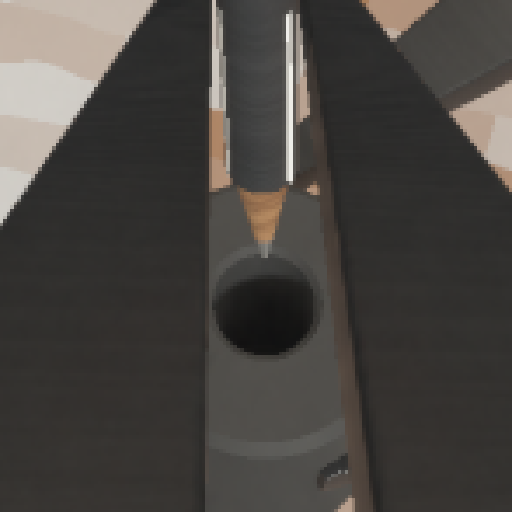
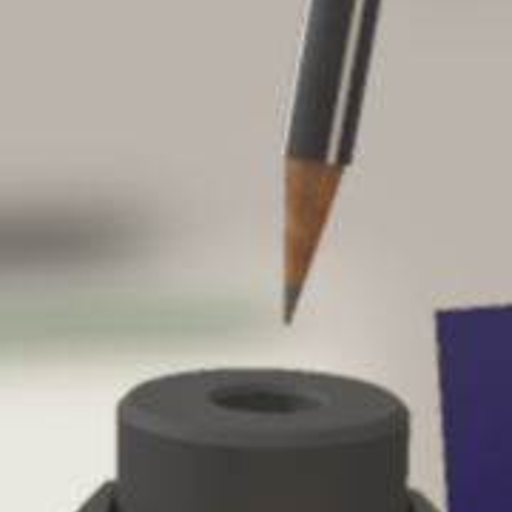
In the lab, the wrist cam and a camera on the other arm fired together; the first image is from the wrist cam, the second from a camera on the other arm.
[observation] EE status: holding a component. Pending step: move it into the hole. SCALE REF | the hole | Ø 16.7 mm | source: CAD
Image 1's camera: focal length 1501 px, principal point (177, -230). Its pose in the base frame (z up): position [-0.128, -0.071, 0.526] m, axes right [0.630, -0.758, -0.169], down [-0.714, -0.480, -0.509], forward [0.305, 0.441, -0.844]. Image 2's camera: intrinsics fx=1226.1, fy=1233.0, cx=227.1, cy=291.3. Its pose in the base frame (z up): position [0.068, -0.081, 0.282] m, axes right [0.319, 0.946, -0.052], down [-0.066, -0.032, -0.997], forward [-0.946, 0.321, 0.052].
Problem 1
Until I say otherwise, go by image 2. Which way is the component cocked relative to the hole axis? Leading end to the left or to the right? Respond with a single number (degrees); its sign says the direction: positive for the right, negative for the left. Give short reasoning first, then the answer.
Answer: Leading end at (286, 324)
30 mm back along its center line: (321, 123)
If it were straight, that would be at (291, 120)
The difference has a component of 30.1 px to the right
At about 6.91 px/mm, that's 30.1 / 6.91 = 4.4 mm
Its tail end leans asin(4.4 / 30) = 8° that way, so its leading end points to the left
Answer: -8
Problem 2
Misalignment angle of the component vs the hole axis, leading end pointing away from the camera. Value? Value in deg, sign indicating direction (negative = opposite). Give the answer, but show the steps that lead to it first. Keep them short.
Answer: If it were straight, the component would be seen about 80° from end-on
It's seen about 77° from end-on
Its tail end leans 80 - 77 = 3° nearer to the camera, so its leading end points further from the camera
Answer: 3
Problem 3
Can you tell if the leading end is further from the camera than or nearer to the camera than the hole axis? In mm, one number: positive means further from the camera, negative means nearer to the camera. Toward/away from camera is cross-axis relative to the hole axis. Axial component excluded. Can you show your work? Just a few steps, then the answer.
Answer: Image 2: leading end at (286, 324), hole at (268, 397)
Image 1: leading end at (264, 255), hole at (264, 301)
Let g be the gap along the axis, d the offset away from image 2's camera, and s the offset to the right in image 2
s ≈ 2.5 mm
In image 2 it looks 10.9 mm out along the axis: 0.97 g + 0.23 d = 10.9
In image 1 it looks -0.2 mm across the axis (right is positive): -0.85 d - 0.53 s = -0.2
Solving: g = 11.6 mm, d = -1.3 mm
Answer: -1.3
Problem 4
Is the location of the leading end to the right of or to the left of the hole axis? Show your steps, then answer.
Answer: Leading end at (286, 324), hole at (268, 397)
Gap along the axis ≈ 11.5 mm
Pushed straight in, it lands at (284, 400)
Its miss has a component of 16.8 px to the right
Scale that way ≈ 6.62 px/mm
Offset = 16.8 / 6.62 = 2.5 mm
Answer: right
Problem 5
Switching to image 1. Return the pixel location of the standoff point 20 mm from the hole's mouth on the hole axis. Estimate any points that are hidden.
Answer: (265, 251)
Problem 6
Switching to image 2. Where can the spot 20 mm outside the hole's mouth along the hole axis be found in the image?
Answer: (271, 266)
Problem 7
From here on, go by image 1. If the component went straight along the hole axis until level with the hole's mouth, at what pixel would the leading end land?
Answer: (263, 283)
